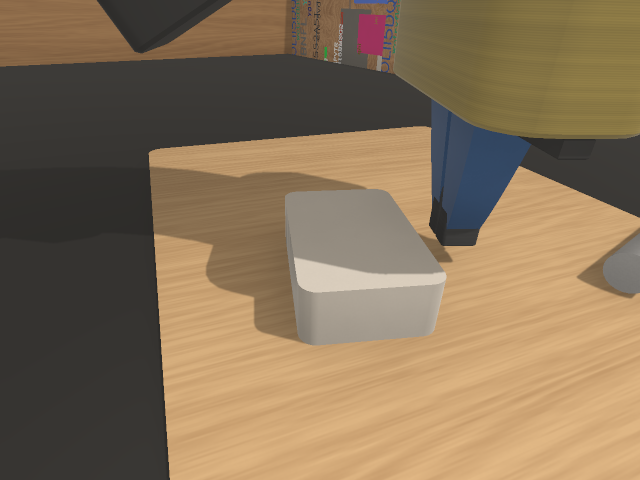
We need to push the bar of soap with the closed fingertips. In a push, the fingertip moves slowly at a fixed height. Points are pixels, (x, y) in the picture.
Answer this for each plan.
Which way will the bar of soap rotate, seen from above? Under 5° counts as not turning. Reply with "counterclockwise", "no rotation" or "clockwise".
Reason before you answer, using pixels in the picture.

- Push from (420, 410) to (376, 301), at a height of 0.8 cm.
Center of mass: (350, 253)
Looking along the push, its line passes 0.4 cm right of the center of mass.
That leaves almost no lever to turn it.
Answer: no rotation
